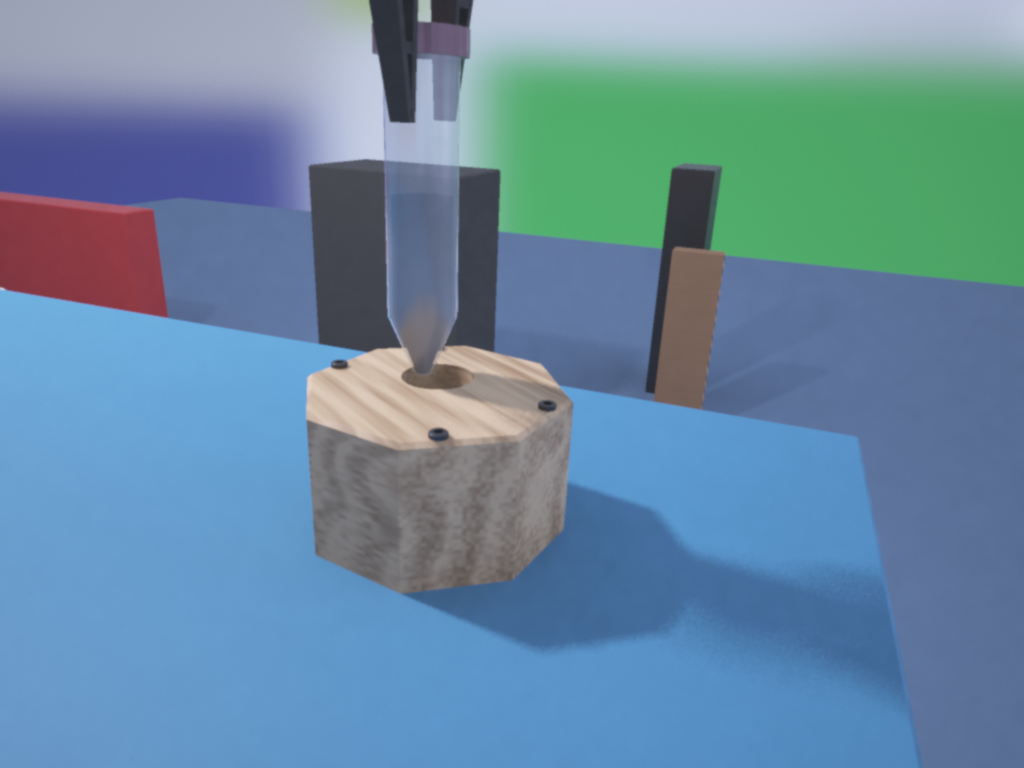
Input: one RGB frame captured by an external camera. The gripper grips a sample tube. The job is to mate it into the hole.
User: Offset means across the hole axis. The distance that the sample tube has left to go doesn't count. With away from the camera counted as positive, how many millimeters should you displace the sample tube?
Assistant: -2.4 mm
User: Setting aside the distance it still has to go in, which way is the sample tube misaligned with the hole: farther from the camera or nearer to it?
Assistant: Farther
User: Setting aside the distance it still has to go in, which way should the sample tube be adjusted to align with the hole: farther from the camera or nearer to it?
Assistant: Nearer
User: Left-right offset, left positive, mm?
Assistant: 5.8 mm
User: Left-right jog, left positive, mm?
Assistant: -5.8 mm
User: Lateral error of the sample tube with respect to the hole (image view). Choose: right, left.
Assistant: Left
